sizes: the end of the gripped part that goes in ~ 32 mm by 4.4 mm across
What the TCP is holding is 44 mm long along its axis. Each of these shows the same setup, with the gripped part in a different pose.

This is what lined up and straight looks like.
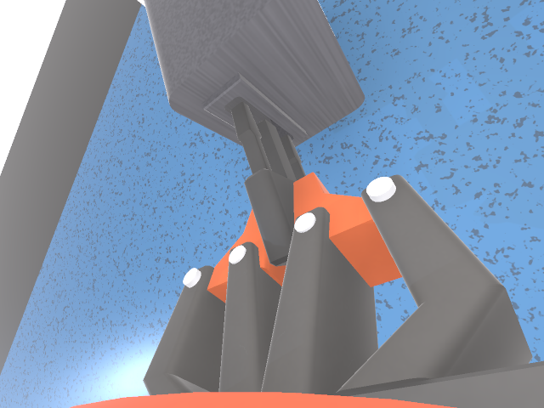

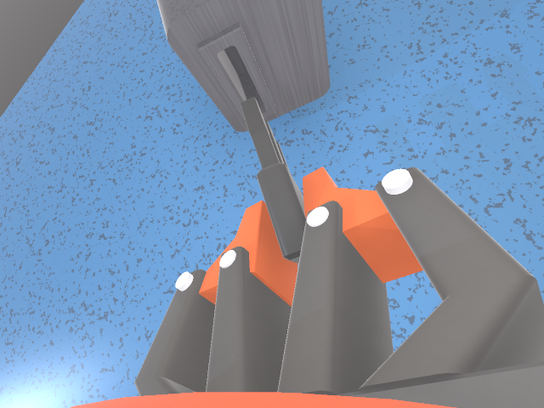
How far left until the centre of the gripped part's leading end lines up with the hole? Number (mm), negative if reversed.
0.6

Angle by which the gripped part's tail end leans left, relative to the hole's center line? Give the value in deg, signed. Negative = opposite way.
0

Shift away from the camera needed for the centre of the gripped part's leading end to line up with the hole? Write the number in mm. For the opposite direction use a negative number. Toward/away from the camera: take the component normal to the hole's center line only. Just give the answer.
0.1

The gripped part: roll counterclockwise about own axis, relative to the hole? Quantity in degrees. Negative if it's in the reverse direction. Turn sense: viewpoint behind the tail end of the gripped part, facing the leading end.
0

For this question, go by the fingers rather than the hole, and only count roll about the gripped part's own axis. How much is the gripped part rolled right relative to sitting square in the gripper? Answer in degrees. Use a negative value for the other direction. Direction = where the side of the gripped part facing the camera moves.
16
